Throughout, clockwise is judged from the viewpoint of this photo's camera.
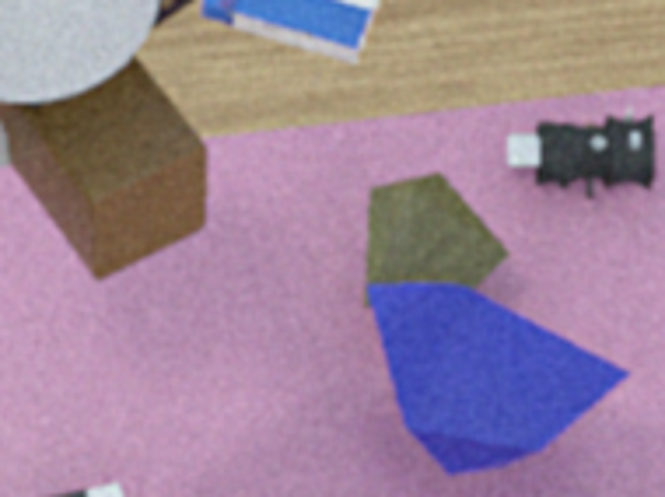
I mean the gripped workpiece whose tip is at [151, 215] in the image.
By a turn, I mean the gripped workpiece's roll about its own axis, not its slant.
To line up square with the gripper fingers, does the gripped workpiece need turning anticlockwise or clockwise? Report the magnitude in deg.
anticlockwise, 7 degrees
